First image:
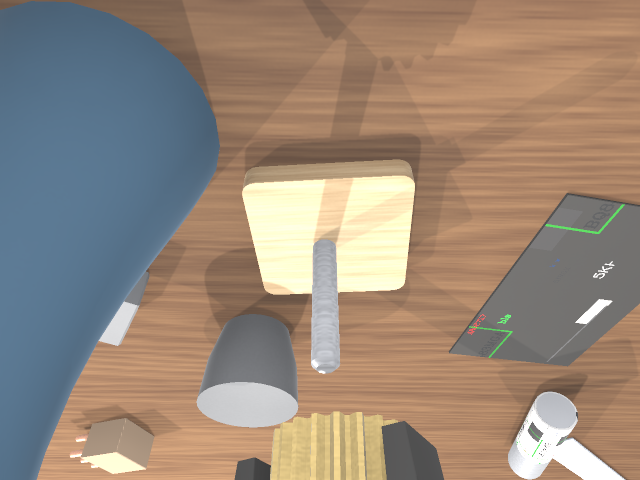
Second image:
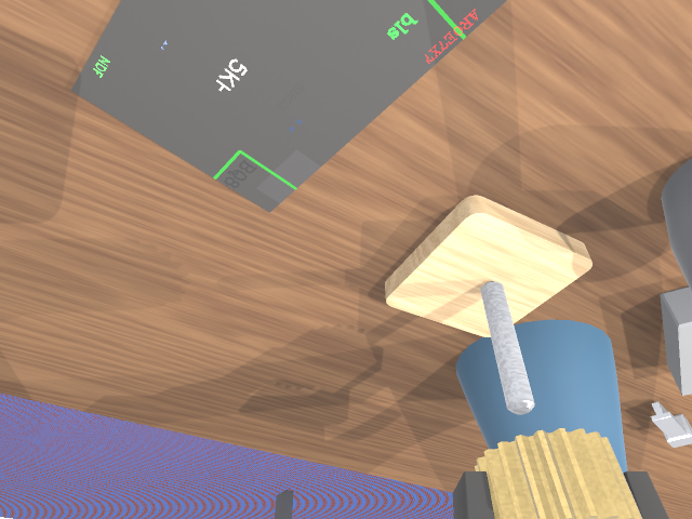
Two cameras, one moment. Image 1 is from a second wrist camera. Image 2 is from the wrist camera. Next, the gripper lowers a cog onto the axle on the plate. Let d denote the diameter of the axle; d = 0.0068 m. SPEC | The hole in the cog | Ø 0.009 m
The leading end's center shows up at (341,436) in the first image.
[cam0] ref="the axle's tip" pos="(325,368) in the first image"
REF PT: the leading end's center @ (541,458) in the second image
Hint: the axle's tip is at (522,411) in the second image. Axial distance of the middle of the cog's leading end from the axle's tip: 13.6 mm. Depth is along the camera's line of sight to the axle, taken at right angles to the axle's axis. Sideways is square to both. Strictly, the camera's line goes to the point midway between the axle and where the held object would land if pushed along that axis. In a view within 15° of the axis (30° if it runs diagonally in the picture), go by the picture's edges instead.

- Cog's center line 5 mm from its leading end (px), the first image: (341,461)
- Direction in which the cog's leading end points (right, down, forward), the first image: [0.01, -0.76, 0.65]
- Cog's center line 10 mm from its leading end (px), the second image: (556,505)
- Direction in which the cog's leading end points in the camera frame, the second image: [-0.05, -0.71, 0.70]
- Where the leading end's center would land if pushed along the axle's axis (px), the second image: (526,401)
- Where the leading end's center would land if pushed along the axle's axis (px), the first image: (339,378)
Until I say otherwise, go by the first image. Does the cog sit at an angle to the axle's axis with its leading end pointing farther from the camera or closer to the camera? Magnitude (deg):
Closer, 4 deg
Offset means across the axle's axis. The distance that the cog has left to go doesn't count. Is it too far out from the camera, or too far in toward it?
Too far out from the camera, 4.6 mm.
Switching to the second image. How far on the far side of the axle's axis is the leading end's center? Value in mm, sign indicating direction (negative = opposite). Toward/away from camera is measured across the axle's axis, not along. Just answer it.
-5.4
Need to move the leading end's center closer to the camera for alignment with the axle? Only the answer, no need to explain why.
No
